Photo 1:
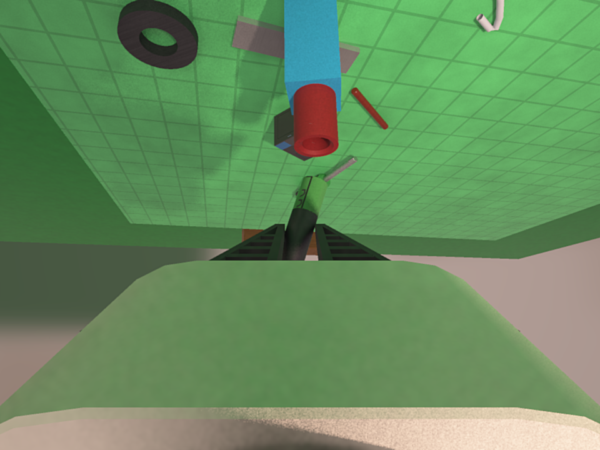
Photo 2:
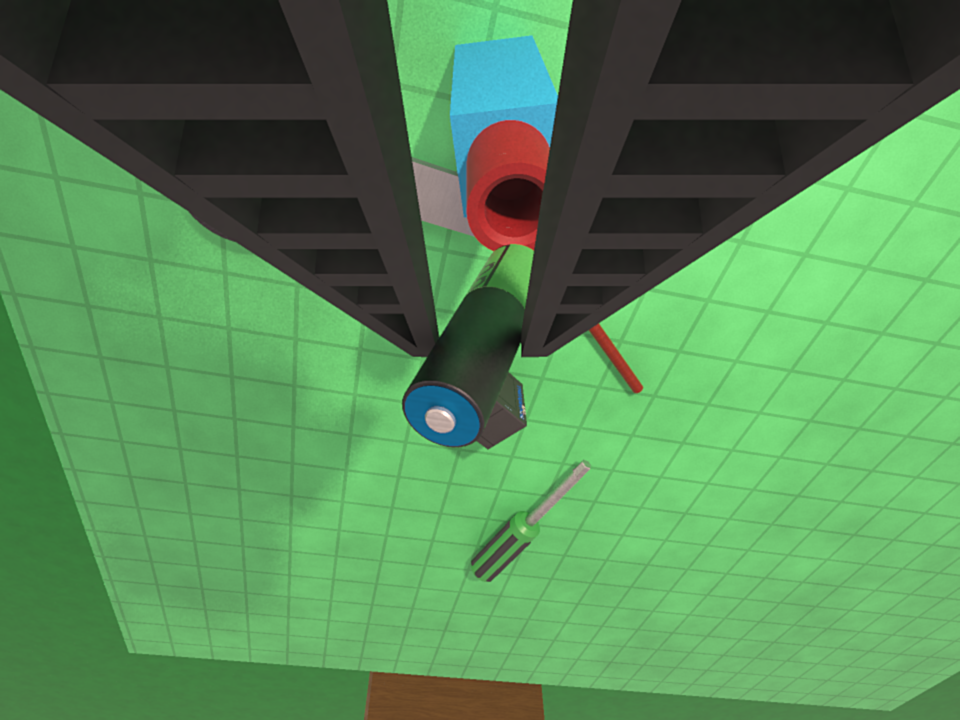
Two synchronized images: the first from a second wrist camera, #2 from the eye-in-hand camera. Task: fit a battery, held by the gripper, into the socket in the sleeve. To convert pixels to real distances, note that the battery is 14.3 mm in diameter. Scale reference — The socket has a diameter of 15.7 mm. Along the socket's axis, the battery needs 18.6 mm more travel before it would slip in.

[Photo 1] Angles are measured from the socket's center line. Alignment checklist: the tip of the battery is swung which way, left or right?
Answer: right
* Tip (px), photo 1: [315, 182]
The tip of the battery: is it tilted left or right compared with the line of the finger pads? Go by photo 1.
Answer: Right
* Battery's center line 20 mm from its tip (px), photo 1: [304, 214]
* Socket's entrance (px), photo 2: [516, 211]
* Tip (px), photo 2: [516, 272]
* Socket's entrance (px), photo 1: [316, 146]
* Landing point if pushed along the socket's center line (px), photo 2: [512, 234]
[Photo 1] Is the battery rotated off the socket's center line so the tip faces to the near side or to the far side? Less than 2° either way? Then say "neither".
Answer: Far side
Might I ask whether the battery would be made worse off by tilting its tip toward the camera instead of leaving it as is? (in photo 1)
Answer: No
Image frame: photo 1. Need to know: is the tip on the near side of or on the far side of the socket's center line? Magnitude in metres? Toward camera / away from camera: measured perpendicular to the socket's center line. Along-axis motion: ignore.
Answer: 0.0060 m to the far side
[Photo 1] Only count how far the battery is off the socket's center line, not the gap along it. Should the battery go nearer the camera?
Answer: Yes
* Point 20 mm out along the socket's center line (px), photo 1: [317, 179]
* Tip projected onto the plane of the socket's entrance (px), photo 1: [314, 151]
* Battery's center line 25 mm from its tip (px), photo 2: [485, 332]
